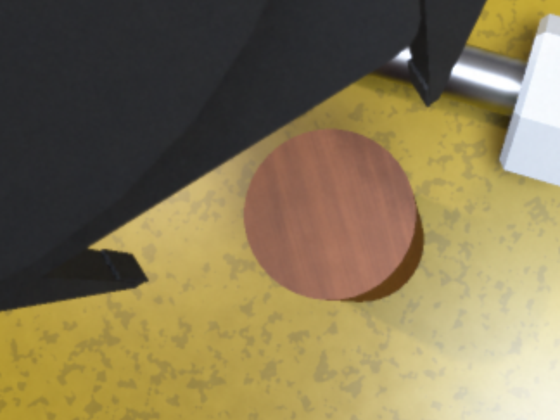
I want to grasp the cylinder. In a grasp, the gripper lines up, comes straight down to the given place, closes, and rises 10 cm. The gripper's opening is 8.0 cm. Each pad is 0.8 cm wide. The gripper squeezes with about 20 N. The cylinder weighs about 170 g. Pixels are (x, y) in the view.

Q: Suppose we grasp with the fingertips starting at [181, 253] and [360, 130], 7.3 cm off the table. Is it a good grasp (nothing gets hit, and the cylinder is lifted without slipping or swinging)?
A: No.
